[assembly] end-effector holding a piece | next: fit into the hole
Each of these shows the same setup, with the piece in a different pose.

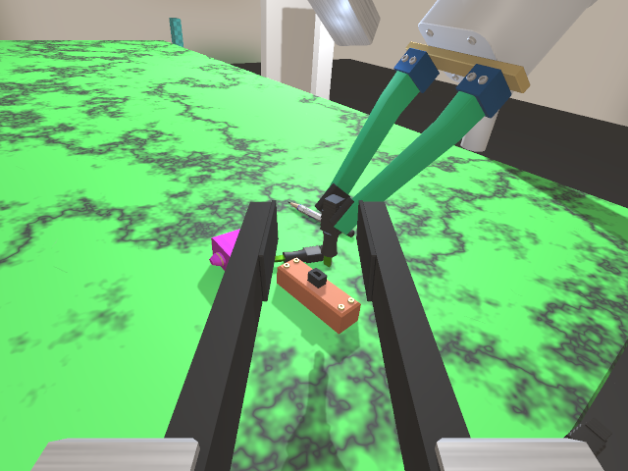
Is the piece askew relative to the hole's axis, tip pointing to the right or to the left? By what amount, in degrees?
1° right
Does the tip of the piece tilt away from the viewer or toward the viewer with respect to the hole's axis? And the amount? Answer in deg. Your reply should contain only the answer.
0°

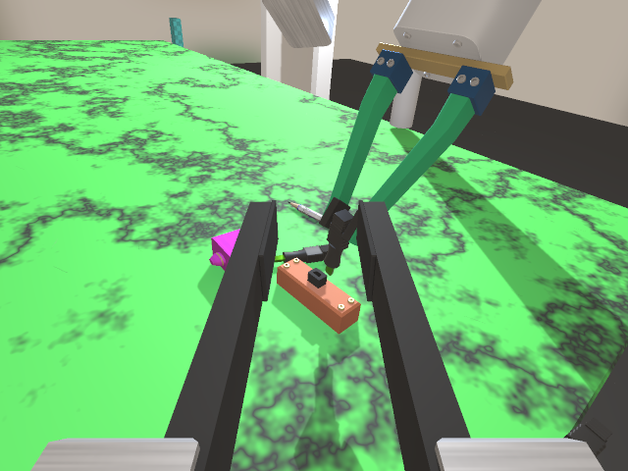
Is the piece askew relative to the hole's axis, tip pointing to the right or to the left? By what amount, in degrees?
6° left
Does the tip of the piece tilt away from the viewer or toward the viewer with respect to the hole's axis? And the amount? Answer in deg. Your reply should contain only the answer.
8° away

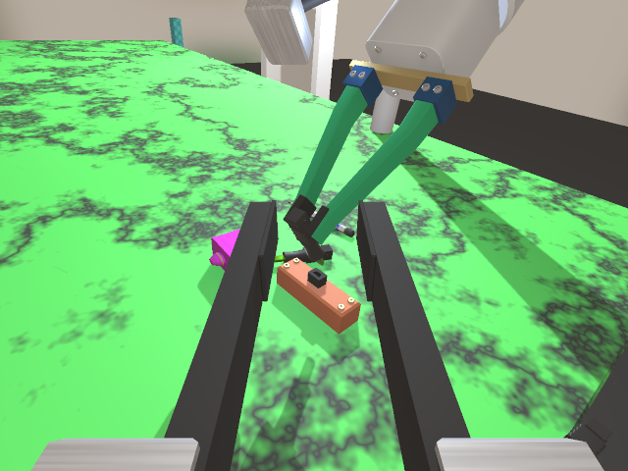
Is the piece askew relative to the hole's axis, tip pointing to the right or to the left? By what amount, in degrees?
20° right
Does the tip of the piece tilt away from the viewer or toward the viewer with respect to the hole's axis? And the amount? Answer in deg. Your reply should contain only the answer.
20° away

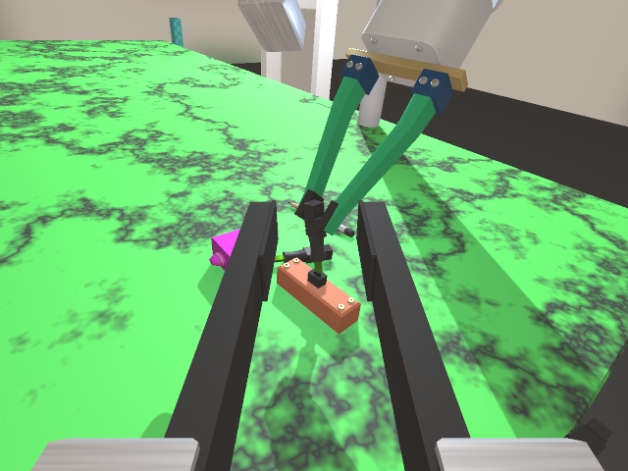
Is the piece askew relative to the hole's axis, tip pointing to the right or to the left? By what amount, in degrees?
9° right
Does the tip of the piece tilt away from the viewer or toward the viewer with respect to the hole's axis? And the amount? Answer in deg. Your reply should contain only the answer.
8° toward

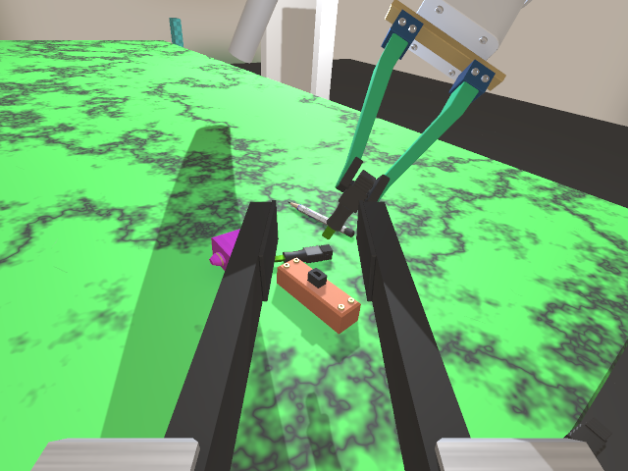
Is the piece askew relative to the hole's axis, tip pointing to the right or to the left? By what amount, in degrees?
24° left
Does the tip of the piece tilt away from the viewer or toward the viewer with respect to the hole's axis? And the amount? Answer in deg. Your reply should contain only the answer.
2° away
